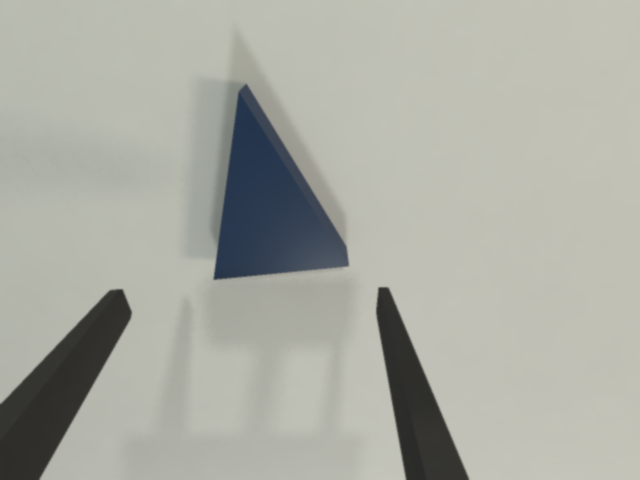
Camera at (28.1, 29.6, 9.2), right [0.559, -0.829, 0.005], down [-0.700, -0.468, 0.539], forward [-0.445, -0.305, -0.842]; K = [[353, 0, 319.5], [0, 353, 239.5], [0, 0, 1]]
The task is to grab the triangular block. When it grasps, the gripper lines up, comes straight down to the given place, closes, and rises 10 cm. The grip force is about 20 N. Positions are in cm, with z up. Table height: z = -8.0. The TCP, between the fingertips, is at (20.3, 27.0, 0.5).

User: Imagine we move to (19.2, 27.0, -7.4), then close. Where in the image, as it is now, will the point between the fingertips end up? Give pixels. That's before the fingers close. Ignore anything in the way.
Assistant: (264, 211)

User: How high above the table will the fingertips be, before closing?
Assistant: 0.6 cm

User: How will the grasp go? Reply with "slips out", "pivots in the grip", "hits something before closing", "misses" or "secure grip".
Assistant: secure grip

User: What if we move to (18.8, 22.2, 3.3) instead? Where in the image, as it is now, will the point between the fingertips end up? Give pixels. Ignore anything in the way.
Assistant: (350, 452)

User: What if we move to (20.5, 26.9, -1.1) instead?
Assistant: (262, 268)

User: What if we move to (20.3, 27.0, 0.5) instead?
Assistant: (252, 300)

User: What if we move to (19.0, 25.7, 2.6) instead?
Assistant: (258, 391)

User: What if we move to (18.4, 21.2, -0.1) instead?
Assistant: (356, 377)

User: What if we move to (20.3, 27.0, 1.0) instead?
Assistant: (249, 311)

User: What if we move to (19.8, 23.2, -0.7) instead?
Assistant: (335, 327)
